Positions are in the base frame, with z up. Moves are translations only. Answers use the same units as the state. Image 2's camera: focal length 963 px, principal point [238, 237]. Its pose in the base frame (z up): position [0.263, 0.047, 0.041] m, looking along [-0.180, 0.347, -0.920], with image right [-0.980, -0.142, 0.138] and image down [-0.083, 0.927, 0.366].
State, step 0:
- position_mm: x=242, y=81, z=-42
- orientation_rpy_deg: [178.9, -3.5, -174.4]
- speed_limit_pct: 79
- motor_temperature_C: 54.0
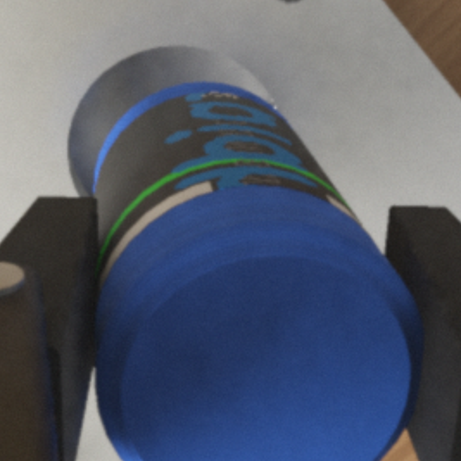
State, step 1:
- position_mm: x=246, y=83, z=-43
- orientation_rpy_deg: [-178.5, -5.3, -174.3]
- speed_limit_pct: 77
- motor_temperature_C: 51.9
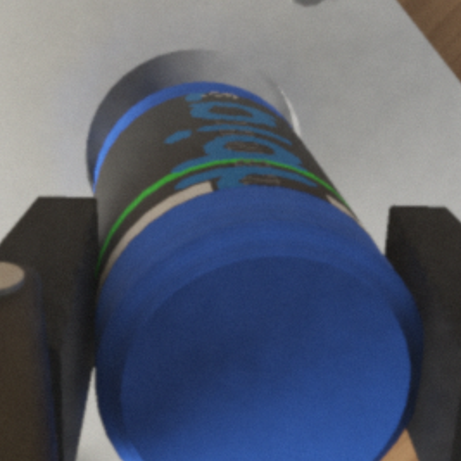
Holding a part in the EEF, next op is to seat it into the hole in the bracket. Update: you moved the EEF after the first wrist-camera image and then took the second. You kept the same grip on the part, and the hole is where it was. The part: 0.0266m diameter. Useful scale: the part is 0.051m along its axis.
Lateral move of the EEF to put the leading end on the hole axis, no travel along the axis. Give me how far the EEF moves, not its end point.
x=0, y=-1, z=0
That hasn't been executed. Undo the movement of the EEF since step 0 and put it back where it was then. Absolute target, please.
x=242, y=81, z=-42
